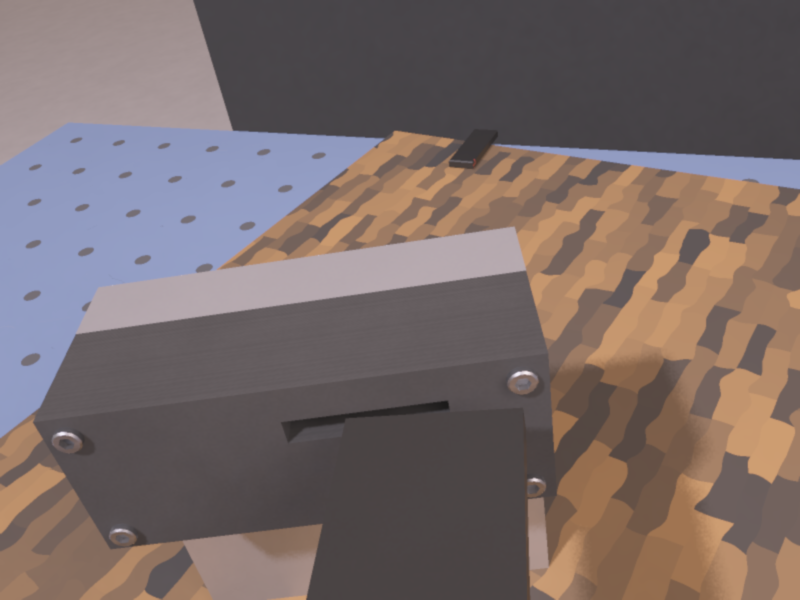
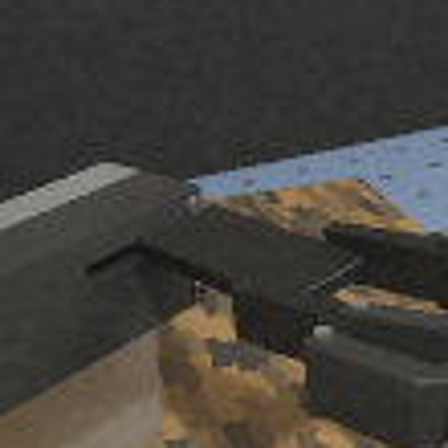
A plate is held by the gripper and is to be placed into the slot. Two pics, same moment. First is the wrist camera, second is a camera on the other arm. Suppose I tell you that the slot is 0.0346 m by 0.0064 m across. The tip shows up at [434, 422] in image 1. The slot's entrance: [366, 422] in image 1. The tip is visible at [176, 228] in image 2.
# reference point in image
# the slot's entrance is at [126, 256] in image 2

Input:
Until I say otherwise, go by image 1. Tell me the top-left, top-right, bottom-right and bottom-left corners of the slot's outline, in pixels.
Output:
[280, 422], [448, 400], [452, 422], [288, 443]
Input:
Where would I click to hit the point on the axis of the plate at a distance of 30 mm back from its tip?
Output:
[421, 559]
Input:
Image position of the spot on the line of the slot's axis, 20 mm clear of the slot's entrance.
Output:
[365, 499]
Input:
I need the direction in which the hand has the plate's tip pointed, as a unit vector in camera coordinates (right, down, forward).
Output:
[0.11, -0.61, 0.78]
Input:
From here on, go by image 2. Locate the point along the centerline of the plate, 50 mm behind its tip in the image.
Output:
[291, 273]
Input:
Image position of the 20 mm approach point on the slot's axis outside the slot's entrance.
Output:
[172, 271]
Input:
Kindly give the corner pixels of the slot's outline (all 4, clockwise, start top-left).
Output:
[85, 266], [162, 229], [163, 247], [87, 285]
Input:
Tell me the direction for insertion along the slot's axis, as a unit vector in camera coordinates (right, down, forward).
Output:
[-0.73, -0.19, 0.65]
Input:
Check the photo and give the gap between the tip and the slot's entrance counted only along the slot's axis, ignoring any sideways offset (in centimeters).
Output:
0.9 cm
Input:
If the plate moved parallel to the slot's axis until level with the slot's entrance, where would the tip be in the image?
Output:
[155, 222]
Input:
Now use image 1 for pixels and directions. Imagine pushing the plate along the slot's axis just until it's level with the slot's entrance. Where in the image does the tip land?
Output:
[432, 390]
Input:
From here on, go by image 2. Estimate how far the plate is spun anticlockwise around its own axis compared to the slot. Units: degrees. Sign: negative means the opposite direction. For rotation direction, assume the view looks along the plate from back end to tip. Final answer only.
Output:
2
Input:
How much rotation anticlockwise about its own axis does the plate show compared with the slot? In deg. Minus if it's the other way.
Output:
2
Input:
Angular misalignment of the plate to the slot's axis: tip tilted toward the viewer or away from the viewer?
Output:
Away
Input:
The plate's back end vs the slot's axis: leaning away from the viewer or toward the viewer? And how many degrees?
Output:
Toward, 6°
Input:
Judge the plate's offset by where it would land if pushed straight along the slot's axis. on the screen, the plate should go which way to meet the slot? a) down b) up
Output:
a
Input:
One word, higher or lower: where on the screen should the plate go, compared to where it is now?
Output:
lower
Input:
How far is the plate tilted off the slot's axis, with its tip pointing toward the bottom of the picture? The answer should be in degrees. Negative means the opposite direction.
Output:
-4
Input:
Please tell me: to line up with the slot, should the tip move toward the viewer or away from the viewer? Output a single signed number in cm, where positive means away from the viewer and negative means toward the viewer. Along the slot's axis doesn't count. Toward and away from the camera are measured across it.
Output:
-0.9
